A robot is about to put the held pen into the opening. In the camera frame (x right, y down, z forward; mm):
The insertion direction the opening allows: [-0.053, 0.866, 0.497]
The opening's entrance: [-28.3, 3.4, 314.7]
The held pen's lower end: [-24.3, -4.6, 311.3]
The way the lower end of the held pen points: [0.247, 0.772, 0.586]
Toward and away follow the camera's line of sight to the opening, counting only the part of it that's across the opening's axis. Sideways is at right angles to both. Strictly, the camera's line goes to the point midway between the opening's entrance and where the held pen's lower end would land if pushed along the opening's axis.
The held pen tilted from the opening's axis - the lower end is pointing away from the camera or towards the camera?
Away
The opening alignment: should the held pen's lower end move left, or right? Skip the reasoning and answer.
Left
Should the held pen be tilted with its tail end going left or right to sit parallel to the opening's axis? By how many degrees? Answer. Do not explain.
Right, 18°
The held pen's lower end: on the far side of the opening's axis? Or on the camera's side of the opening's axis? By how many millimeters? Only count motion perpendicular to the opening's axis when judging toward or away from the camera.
Far side, 0.8 mm
